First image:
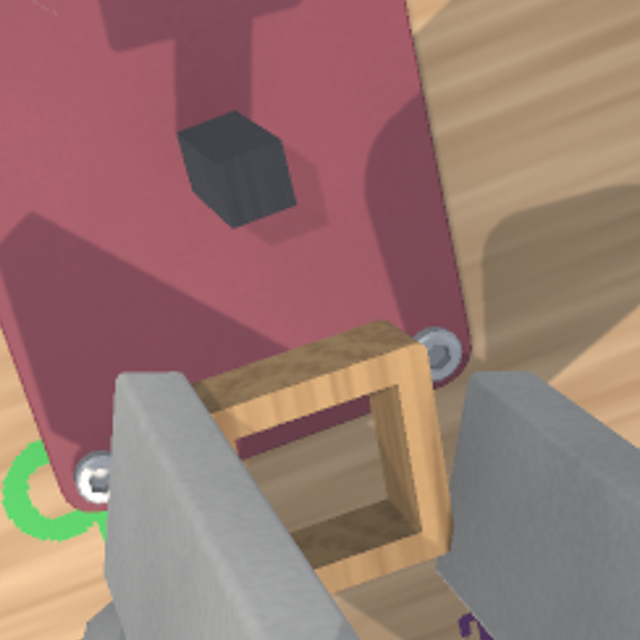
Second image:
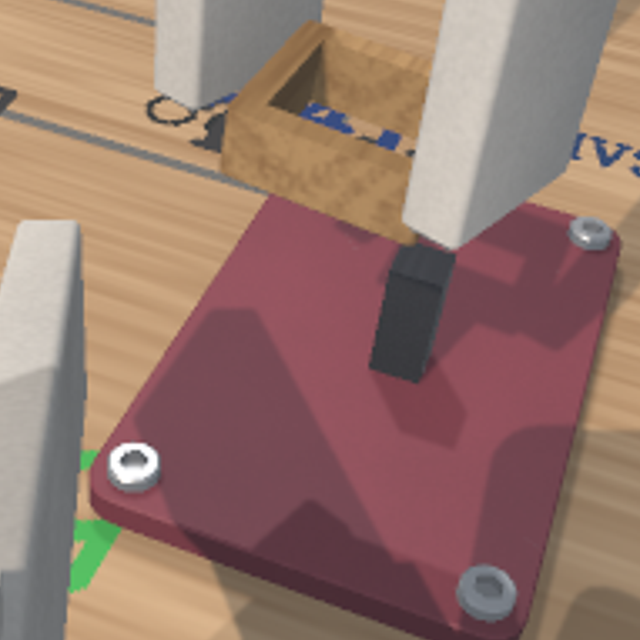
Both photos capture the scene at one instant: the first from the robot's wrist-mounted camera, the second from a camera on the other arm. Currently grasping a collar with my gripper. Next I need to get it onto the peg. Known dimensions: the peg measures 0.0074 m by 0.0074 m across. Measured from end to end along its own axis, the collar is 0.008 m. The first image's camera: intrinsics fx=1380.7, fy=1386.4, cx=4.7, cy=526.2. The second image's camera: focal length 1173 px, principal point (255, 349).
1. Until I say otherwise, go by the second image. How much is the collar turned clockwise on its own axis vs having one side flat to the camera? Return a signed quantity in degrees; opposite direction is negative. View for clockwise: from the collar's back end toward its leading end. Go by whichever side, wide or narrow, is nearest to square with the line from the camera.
13
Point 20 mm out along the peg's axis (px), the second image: (454, 134)
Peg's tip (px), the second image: (423, 262)
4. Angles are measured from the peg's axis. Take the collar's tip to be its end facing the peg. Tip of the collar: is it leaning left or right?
Left.
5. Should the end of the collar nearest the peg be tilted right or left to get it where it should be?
right
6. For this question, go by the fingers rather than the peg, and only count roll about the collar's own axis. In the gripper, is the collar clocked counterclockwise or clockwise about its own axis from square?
Counterclockwise
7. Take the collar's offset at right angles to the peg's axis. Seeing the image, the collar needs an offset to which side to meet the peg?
The right
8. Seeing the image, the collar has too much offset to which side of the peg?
The left
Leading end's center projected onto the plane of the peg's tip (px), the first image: (230, 367)
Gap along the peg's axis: 25 mm
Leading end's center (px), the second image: (350, 158)
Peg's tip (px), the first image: (256, 185)
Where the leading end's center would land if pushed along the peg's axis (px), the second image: (320, 331)
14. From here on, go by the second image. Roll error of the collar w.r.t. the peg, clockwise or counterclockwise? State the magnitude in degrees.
Clockwise, 3 degrees
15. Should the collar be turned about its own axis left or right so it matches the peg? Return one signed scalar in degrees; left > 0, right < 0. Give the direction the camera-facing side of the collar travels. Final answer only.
-3
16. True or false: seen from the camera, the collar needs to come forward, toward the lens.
False
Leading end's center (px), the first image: (299, 455)
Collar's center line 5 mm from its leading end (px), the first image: (319, 475)
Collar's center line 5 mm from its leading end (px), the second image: (359, 119)
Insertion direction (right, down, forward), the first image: [-0.12, -0.44, 0.89]
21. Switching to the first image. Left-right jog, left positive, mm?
-1 mm
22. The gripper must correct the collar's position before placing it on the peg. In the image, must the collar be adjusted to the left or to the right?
To the right
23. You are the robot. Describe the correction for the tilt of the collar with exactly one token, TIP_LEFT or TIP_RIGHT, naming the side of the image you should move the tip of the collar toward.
TIP_RIGHT
